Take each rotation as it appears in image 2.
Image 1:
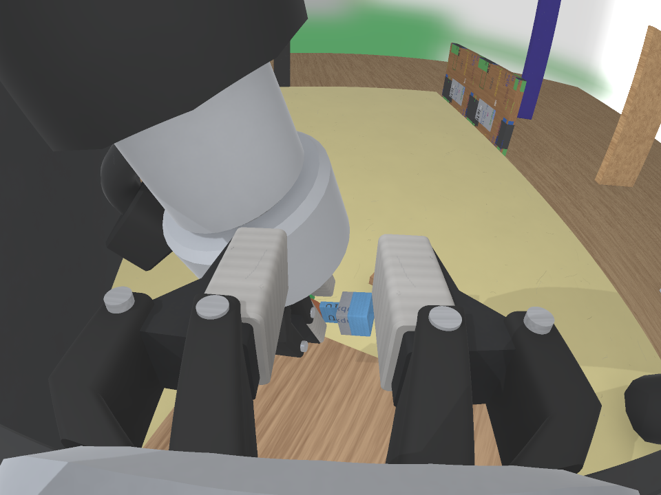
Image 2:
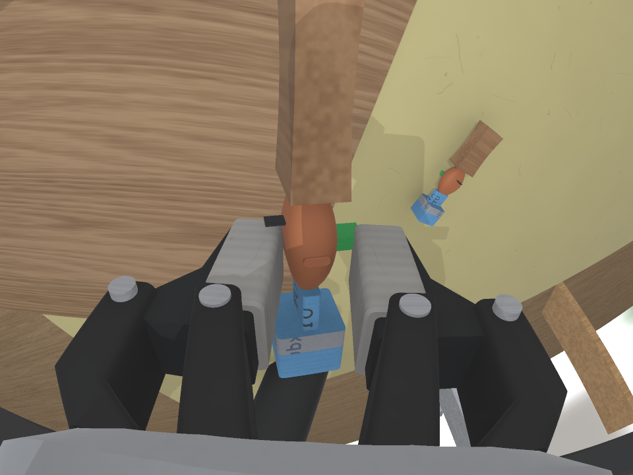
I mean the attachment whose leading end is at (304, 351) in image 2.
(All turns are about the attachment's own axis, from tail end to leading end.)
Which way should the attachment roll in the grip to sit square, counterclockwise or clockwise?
Clockwise
